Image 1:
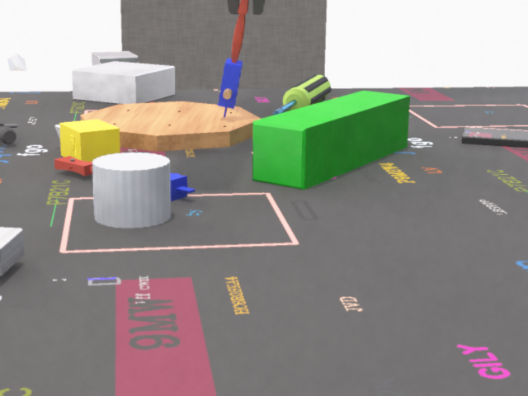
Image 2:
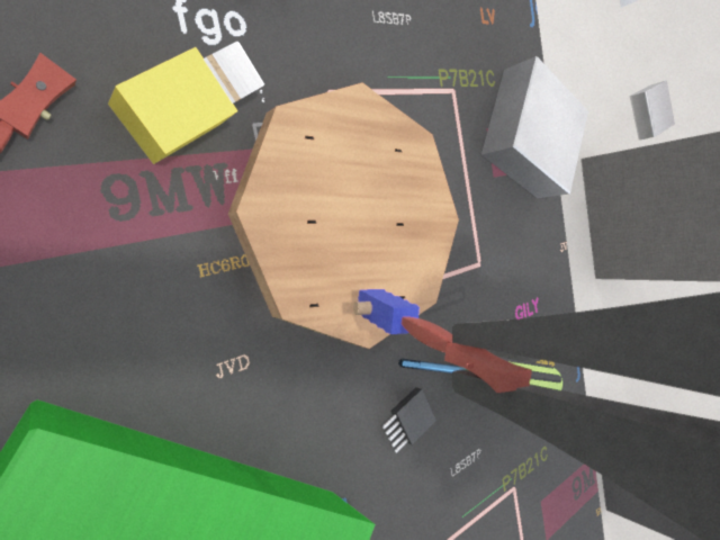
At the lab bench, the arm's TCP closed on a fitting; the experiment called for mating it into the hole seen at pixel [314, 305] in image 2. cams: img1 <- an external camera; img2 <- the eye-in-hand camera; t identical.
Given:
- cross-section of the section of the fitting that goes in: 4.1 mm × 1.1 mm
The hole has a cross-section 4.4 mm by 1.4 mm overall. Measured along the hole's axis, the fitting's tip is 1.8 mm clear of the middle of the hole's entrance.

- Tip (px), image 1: [224, 116]
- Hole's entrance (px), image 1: [224, 126]
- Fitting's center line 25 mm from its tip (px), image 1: [231, 76]
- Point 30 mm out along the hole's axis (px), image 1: [224, 74]
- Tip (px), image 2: [362, 296]
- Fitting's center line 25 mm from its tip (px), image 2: [392, 313]
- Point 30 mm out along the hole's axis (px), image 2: [358, 311]
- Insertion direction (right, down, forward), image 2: [-0.57, 0.00, 0.82]
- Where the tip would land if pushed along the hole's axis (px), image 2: [359, 296]
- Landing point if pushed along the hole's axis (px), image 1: [224, 119]
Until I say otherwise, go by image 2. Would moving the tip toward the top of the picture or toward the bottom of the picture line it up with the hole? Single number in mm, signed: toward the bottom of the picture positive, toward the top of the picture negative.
5.5
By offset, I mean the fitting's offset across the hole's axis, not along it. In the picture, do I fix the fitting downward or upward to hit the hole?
Fix it downward in the picture.
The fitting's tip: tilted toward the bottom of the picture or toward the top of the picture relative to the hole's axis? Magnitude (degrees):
Up, 11°
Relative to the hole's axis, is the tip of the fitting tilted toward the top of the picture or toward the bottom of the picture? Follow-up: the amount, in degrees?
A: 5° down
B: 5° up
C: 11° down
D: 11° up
D
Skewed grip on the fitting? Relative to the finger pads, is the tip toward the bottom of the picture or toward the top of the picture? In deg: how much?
Up, 10°
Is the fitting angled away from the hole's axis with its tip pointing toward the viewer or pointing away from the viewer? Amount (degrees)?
Away, 7°
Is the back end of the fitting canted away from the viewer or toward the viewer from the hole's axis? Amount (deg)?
Toward, 7°
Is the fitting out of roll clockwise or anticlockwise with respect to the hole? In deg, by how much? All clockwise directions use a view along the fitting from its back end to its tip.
Can't tell exactly from this view: probably between 11° clockwise and 17° anticlockwise. A closer look or another angle would help.
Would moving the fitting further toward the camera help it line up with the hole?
Yes
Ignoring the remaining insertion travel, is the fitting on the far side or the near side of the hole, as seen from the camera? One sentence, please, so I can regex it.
It is on the far side.
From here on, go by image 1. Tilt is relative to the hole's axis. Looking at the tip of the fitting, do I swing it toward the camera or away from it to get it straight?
Toward
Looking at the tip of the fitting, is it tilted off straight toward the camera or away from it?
Away
